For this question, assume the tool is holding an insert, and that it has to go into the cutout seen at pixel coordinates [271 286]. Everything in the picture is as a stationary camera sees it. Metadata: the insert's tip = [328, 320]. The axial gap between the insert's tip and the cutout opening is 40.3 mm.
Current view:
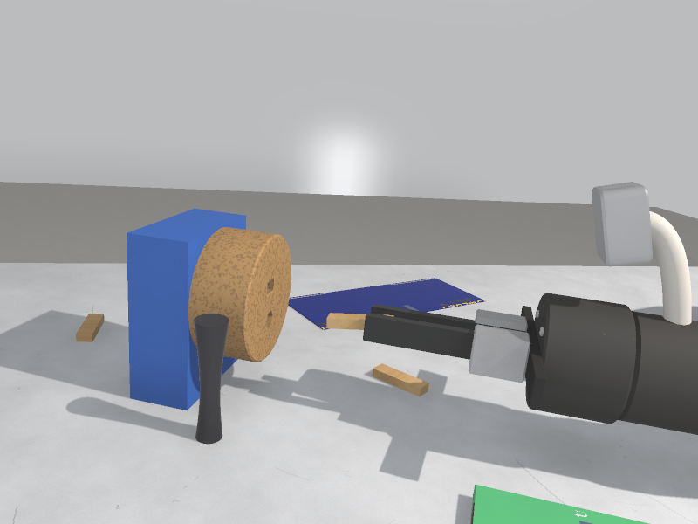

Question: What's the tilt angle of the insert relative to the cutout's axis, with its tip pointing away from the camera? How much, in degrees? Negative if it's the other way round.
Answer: -2
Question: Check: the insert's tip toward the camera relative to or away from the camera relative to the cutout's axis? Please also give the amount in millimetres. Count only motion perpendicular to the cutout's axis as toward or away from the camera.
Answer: Away, 3.0 mm
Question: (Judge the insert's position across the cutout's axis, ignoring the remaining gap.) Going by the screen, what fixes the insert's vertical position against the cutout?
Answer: Bring it higher
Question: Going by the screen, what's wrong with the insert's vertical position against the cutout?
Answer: It's low
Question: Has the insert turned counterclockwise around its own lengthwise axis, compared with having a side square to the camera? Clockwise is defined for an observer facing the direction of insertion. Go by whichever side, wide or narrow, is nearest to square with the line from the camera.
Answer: Yes
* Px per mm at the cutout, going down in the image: 1.6
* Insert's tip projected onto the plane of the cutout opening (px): [268, 310]
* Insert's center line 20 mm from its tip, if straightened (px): [359, 325]
